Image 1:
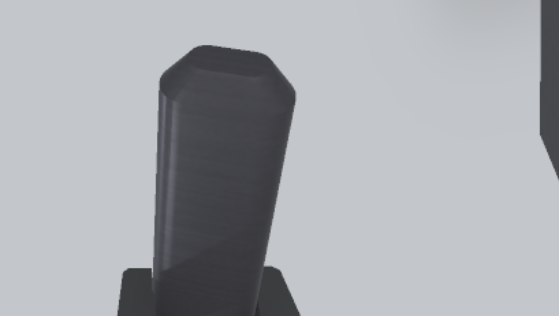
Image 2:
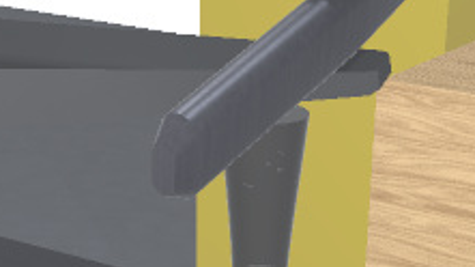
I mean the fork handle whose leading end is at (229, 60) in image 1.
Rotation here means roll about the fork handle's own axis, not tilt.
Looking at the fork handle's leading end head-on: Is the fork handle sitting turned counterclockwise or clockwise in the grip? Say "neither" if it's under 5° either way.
Clockwise
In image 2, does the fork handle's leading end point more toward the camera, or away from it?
Toward
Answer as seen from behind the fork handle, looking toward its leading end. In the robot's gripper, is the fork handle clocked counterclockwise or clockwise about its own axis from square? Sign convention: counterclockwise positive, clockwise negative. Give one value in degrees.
+17
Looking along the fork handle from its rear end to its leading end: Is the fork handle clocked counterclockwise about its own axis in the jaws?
Yes
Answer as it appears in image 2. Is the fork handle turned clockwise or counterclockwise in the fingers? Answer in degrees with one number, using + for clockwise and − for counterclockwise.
+17
